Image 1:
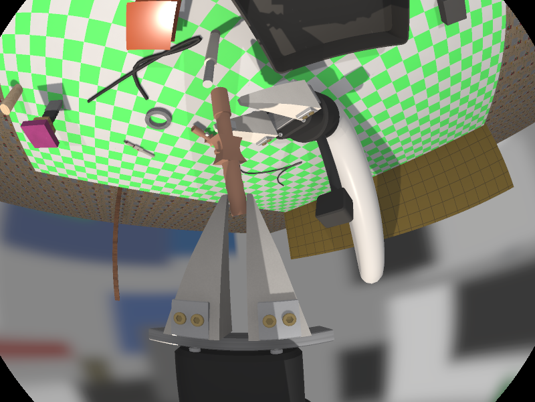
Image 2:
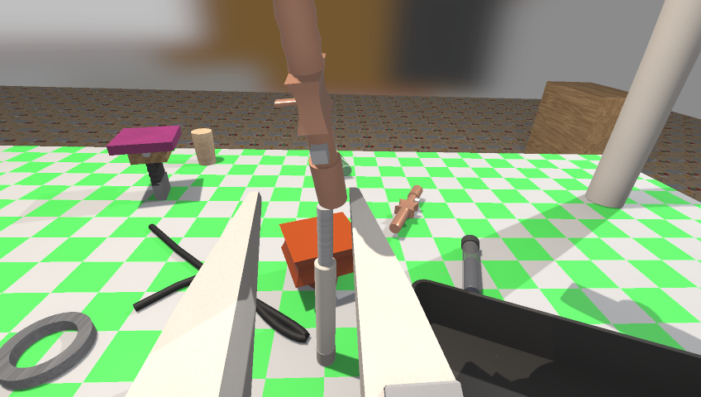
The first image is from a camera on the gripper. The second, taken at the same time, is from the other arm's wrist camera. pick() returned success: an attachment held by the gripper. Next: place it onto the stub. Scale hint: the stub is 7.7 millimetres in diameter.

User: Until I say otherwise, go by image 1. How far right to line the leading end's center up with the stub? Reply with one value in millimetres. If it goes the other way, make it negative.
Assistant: -9.2
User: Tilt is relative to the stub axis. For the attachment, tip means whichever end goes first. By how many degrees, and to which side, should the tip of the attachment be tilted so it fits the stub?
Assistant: 9° to the right
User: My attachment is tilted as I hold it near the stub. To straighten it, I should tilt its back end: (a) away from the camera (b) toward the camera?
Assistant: b
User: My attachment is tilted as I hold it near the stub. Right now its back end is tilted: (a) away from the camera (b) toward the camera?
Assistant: a
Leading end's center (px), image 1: [219, 91]
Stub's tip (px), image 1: [207, 84]
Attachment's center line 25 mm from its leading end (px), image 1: [223, 119]
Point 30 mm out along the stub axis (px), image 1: [204, 109]
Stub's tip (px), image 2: [325, 205]
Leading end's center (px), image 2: [332, 199]
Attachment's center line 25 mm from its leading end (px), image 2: [323, 151]
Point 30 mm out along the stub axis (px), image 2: [324, 144]
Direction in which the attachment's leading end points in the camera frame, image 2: [0.10, 0.72, 0.69]
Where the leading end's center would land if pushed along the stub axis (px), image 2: [332, 215]
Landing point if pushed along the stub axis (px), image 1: [219, 85]
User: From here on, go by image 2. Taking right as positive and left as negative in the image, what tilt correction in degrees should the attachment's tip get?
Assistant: -9°
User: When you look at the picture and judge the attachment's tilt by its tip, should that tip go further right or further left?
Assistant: The tip should go further left.
